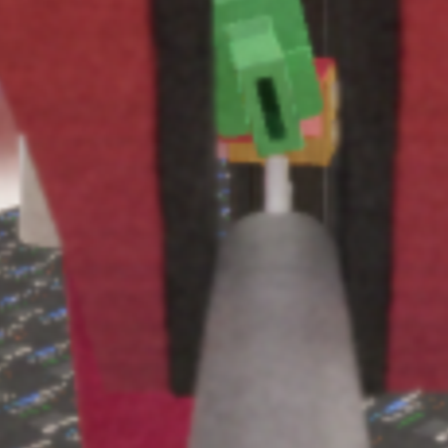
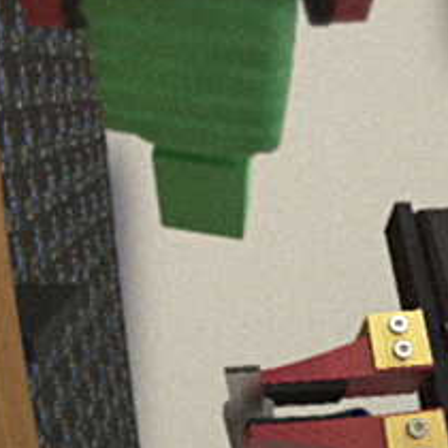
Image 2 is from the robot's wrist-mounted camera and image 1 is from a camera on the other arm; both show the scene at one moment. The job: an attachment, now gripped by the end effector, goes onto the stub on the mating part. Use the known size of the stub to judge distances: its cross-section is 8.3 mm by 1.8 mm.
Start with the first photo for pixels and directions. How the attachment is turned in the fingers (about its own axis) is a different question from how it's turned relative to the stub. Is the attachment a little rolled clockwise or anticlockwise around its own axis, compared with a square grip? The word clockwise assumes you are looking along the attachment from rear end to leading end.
clockwise
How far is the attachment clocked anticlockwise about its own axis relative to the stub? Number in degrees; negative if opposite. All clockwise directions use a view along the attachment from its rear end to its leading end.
-12.8
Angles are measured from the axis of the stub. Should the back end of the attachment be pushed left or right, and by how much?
Right, 4.4°
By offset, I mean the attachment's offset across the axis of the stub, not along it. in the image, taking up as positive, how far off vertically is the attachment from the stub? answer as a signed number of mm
-2.3 mm
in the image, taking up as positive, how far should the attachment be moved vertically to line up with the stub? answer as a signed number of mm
+2.3 mm
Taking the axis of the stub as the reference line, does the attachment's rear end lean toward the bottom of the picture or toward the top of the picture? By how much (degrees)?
up, 4.4°
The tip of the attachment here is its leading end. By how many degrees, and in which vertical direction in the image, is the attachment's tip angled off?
4.4° down
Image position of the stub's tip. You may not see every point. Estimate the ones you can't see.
(277, 204)
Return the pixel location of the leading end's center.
(271, 109)
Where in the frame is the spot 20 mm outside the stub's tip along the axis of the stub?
(277, 155)
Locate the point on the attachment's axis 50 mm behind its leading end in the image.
(249, 39)
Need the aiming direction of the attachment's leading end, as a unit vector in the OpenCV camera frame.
[0.06, 0.46, -0.89]
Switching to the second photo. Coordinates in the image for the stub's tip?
(242, 368)
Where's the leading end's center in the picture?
(205, 217)
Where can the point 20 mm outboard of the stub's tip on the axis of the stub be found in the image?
(237, 330)
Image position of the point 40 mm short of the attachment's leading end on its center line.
(198, 24)
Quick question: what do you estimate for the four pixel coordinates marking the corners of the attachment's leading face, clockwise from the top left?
(170, 194), (250, 206), (243, 241), (160, 227)
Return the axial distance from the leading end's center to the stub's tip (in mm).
61.3 mm
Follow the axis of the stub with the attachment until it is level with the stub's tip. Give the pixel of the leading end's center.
(232, 371)
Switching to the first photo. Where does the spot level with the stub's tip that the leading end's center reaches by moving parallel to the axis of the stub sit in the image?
(268, 231)
